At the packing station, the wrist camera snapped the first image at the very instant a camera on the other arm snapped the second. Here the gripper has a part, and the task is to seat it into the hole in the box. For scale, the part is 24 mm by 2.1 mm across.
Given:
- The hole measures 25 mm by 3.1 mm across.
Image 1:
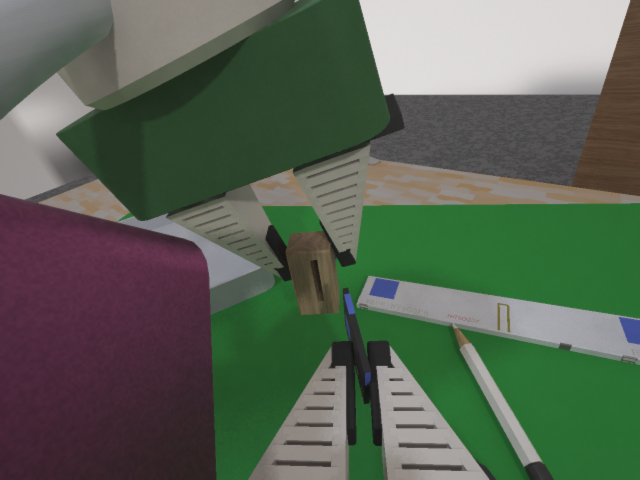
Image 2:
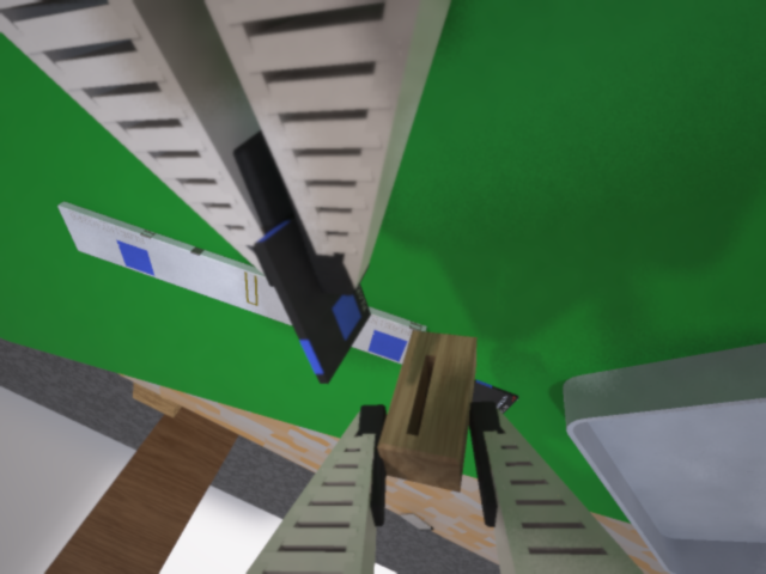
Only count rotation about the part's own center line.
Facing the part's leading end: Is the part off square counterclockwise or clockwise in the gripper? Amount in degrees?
1° counterclockwise
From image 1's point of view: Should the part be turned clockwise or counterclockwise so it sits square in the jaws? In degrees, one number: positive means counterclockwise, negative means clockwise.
1
